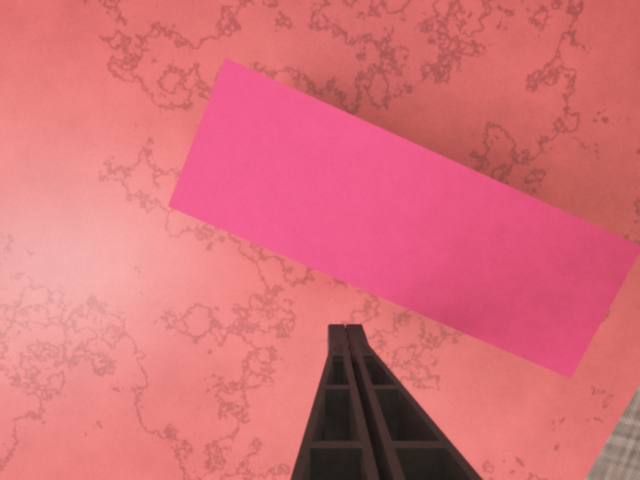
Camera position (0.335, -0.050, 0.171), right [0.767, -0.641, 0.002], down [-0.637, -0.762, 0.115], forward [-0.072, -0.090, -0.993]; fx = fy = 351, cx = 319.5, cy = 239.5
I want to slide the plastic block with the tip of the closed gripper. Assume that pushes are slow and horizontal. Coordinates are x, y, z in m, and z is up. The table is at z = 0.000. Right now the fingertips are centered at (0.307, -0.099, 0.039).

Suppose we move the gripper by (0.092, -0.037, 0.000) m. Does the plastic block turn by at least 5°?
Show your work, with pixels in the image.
The push goes from (345, 343) to (592, 264).
In the image, it goes mostly right.
The center of mass is at (391, 222). Projected to the push's height, it's at (399, 224).
The push's line passes below the center of mass.
Pushing right, below the center of mass, turns it counterclockwise.
Answer: Yes.
